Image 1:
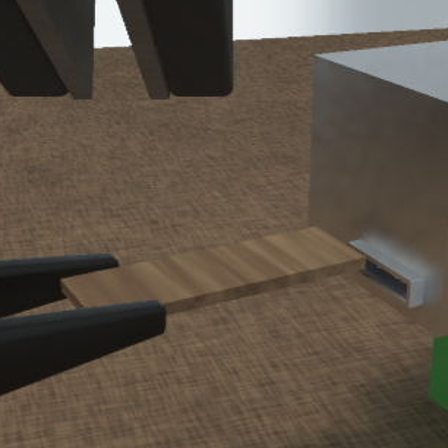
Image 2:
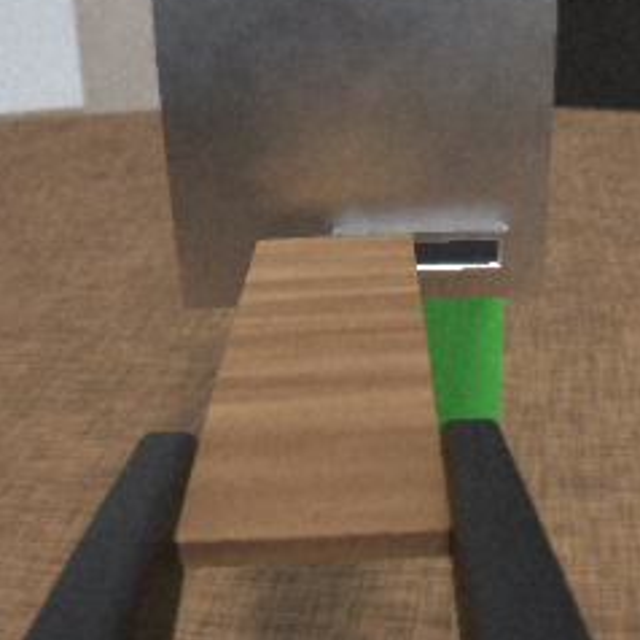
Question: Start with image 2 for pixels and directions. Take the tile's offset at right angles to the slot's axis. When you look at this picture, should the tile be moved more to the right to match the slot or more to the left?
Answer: right
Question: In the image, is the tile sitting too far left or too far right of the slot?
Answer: Left
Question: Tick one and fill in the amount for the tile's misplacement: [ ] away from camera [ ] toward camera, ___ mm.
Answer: Toward camera, 3.1 mm
